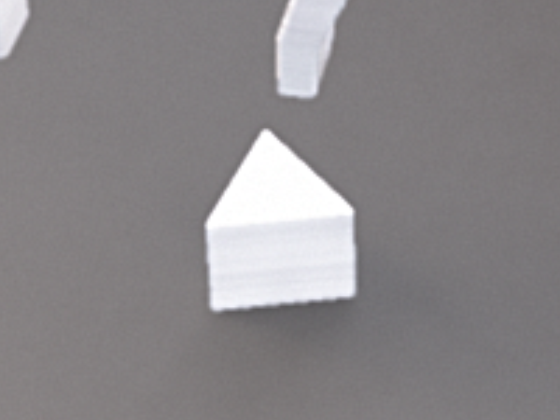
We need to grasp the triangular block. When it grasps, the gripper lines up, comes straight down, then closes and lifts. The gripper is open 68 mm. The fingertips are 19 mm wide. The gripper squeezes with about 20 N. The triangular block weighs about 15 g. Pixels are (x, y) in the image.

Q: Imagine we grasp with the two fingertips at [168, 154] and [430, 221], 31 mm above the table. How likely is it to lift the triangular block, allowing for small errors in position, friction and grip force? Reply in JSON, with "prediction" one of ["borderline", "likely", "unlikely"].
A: {"prediction": "unlikely"}
